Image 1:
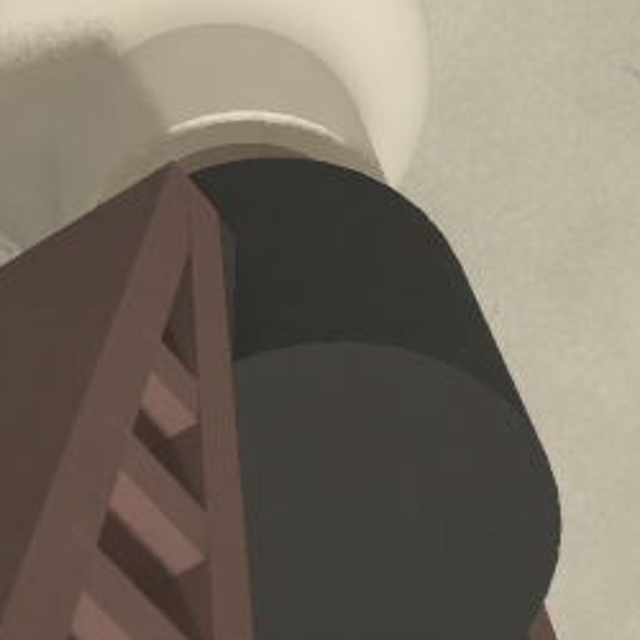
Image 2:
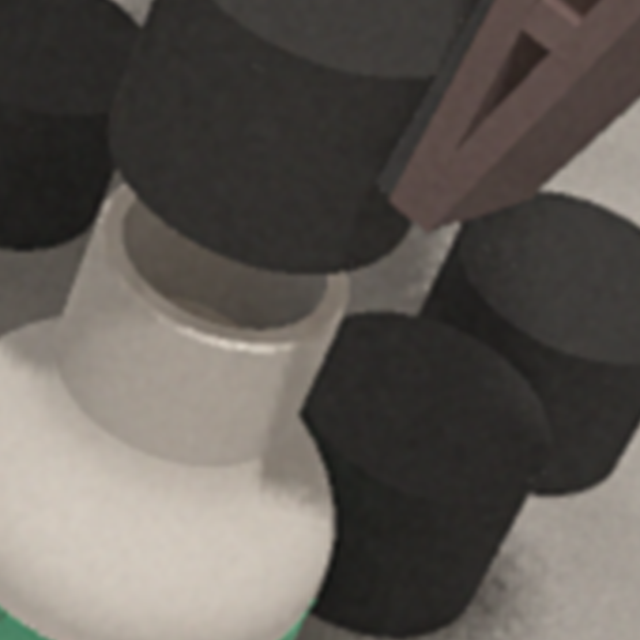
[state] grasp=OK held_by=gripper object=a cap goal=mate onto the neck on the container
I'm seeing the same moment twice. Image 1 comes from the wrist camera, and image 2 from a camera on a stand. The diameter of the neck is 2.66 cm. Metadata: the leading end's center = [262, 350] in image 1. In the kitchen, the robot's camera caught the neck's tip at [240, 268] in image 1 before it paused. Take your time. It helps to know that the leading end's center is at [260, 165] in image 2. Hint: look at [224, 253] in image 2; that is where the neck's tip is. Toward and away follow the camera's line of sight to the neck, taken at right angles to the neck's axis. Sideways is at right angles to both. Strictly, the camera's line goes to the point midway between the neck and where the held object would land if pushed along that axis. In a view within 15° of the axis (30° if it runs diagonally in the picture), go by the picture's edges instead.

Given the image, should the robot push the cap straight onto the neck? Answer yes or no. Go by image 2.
Yes. It's lined up and straight, so slide it straight on.
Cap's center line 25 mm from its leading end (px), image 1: [314, 545]
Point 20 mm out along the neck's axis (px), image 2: [282, 113]
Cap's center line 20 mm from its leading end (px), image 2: [321, 17]
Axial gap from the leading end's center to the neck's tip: 13 mm
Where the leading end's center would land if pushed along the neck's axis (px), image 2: [223, 253]
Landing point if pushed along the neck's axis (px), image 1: [241, 268]
